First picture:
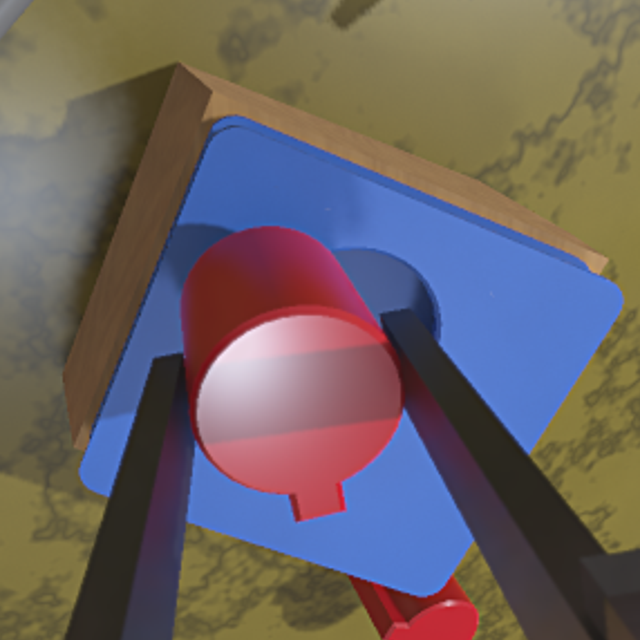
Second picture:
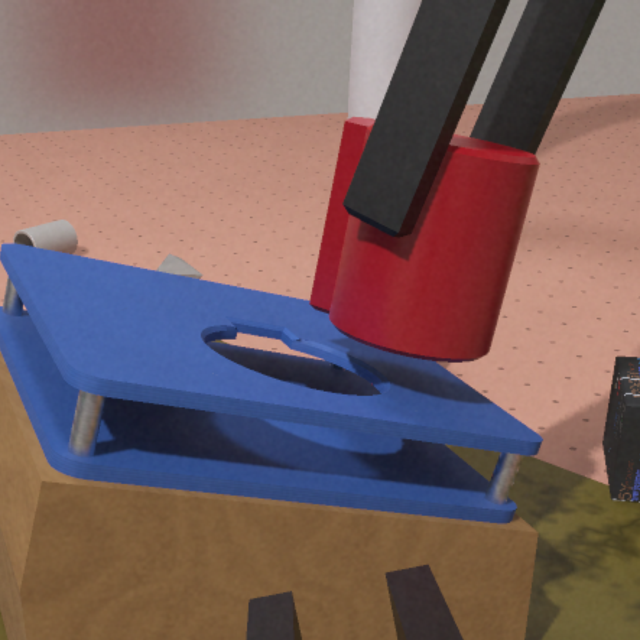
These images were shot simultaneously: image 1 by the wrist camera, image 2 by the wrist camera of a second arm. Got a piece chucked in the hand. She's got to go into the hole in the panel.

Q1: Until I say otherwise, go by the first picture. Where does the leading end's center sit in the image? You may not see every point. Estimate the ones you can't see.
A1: x=264, y=304
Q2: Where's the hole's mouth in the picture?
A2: x=349, y=334
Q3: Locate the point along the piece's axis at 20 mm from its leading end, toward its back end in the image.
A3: x=278, y=345
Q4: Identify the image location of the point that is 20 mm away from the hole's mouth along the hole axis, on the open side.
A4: x=364, y=372
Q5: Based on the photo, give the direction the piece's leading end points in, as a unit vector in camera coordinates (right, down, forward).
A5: [-0.11, -0.40, 0.91]
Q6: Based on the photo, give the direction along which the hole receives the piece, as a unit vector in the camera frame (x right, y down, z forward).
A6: [-0.02, -0.36, 0.93]
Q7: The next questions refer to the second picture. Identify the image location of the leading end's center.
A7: x=407, y=337
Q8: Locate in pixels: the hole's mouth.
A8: x=296, y=358
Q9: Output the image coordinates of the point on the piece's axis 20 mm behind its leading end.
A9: x=428, y=249
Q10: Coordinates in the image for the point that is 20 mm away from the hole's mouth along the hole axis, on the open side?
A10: x=321, y=271
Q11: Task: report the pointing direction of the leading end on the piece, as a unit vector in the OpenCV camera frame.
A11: [-0.18, 0.89, 0.42]
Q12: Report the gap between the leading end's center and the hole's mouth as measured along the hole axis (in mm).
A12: 10.1 mm
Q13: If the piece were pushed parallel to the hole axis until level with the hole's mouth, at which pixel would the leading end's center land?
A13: x=394, y=378
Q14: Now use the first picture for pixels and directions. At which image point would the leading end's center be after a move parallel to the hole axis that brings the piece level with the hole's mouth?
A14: x=261, y=288
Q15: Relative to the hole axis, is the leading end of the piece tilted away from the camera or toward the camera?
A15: Toward
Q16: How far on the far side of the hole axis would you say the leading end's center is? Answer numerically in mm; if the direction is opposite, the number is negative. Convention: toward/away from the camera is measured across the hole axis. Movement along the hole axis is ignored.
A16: -17.6
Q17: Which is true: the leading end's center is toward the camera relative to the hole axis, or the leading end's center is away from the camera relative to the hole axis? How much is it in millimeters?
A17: Toward, 17.6 mm
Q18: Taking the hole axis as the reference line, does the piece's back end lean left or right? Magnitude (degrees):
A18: Right, 4°
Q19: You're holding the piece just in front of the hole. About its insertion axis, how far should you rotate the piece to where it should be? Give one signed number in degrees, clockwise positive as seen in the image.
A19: +34°
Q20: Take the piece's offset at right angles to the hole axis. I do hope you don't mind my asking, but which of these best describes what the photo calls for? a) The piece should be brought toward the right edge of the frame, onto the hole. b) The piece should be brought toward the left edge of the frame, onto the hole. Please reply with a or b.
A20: a
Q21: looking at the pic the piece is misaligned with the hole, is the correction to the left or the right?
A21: to the right
